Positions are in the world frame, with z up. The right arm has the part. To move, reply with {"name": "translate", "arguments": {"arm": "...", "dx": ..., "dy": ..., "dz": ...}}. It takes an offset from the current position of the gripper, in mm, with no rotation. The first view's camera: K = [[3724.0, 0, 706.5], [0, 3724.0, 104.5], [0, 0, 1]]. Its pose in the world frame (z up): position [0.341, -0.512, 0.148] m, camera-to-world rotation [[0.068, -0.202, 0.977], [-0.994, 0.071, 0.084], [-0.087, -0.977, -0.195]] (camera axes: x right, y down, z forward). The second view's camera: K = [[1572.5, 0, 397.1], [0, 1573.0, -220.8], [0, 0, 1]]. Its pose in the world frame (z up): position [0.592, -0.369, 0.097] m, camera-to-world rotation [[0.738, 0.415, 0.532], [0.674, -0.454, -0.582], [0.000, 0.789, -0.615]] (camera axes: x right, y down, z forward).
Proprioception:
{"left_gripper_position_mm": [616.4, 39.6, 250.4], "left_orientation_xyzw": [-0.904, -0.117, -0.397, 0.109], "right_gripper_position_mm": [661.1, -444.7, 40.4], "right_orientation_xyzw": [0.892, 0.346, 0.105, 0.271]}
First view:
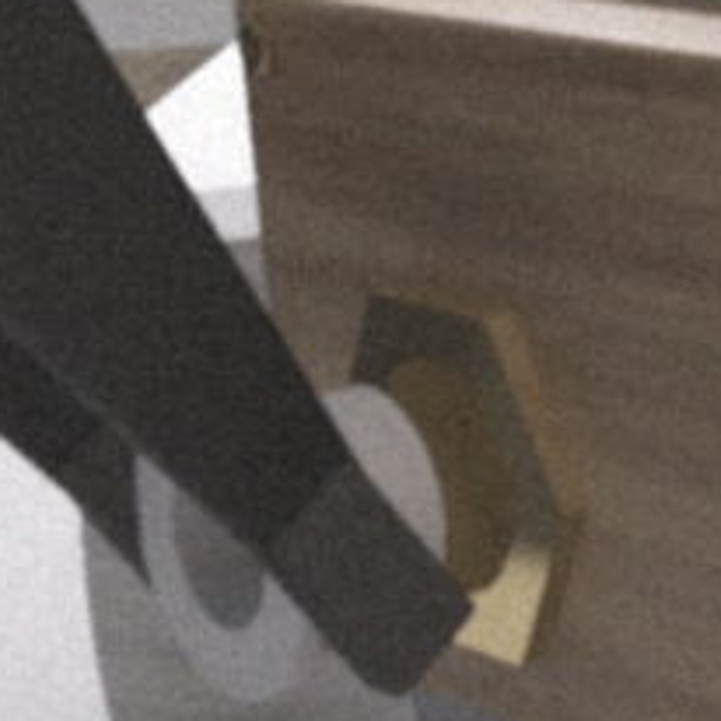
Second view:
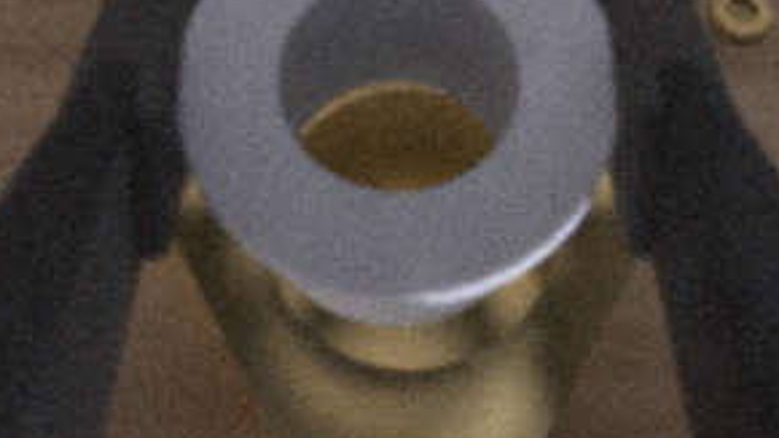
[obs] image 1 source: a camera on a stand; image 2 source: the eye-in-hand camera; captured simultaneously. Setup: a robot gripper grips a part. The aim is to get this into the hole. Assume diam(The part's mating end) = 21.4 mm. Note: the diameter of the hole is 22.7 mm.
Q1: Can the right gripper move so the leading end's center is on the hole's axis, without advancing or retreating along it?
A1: {"name": "translate", "arguments": {"arm": "right", "dx": 0.8, "dy": 0.7, "dz": 0.0}}
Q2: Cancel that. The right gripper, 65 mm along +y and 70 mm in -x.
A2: {"name": "translate", "arguments": {"arm": "right", "dx": -70.0, "dy": 65.0, "dz": 0.0}}
